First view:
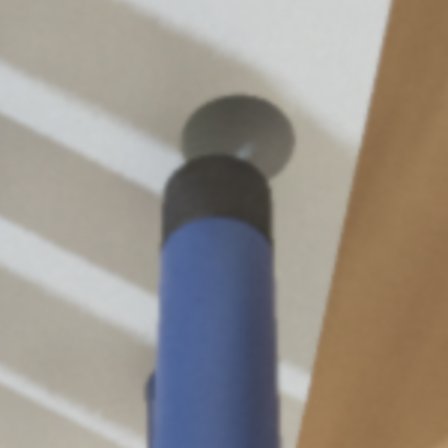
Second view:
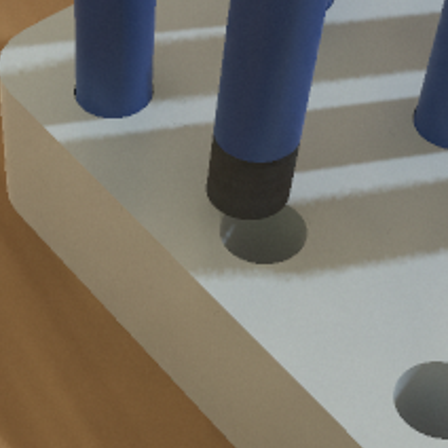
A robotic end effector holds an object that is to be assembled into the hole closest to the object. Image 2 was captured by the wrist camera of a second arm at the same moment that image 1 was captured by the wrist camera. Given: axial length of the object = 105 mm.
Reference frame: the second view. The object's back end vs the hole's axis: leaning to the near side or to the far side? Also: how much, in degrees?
1.3 deg to the far side
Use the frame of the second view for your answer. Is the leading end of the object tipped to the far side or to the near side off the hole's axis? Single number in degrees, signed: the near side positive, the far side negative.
1.3
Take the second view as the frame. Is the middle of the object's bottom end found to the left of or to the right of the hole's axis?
Left
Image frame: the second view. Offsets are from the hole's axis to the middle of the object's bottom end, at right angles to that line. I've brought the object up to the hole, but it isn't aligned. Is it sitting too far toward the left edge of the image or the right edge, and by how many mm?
The left edge, 2.5 mm
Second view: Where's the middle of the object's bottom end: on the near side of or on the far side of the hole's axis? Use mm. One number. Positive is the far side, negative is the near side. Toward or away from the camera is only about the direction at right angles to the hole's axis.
4.3
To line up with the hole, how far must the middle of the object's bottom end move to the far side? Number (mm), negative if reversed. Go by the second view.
-4.3
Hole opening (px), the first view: [237, 142]
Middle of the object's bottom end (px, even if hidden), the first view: [217, 192]
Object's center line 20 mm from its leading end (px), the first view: [217, 334]
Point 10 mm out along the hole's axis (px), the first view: [242, 208]
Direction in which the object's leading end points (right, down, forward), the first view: [0.00, -0.61, 0.79]
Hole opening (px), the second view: [263, 231]
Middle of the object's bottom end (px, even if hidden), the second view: [246, 195]
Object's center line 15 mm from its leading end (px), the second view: [262, 102]
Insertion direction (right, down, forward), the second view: [0.09, 0.54, 0.84]
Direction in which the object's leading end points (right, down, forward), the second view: [0.07, 0.55, 0.83]
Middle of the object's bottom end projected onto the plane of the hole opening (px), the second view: [246, 202]
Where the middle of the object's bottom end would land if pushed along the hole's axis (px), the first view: [216, 184]
